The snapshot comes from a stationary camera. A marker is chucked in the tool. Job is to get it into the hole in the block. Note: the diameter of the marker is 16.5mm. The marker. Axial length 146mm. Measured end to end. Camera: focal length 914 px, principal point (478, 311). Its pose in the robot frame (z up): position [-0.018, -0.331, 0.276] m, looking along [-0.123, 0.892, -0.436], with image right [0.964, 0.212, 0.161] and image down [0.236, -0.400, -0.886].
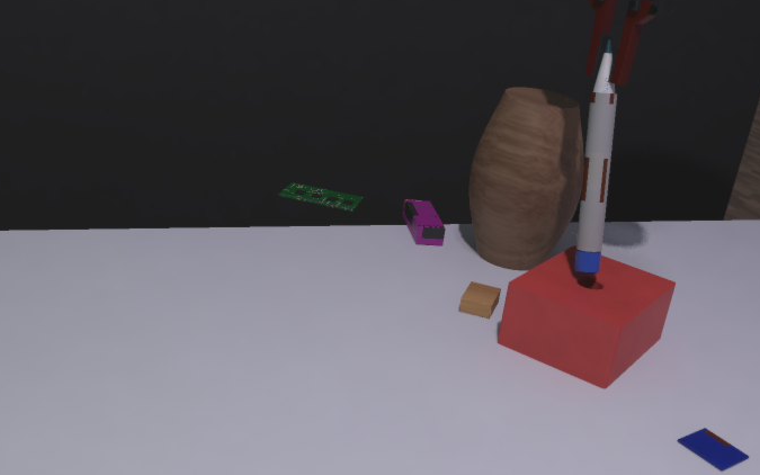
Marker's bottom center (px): (586, 271)
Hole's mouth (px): (590, 283)
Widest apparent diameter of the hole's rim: 26 px
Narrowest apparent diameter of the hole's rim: 10 px
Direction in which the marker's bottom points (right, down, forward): [-0.07, 0.97, 0.24]
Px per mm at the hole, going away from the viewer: 0.6
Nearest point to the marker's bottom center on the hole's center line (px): (592, 274)
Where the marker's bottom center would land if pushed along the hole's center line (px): (584, 280)

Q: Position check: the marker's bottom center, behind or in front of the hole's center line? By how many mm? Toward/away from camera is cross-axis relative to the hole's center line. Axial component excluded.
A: Behind, 2.8 mm

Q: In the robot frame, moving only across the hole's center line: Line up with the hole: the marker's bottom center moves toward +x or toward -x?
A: +x

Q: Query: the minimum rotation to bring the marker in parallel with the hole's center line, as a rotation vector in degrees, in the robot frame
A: [11, 8, 0]

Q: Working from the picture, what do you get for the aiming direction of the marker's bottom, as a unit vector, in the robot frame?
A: [0.14, -0.19, -0.97]

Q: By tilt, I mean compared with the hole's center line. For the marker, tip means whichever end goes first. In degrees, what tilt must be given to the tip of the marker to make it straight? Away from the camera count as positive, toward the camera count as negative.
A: +11°

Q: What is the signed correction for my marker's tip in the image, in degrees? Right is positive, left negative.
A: -8°

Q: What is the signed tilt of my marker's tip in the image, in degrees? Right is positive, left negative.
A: 8°

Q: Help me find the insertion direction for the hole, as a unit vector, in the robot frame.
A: [0.00, 0.00, -1.00]
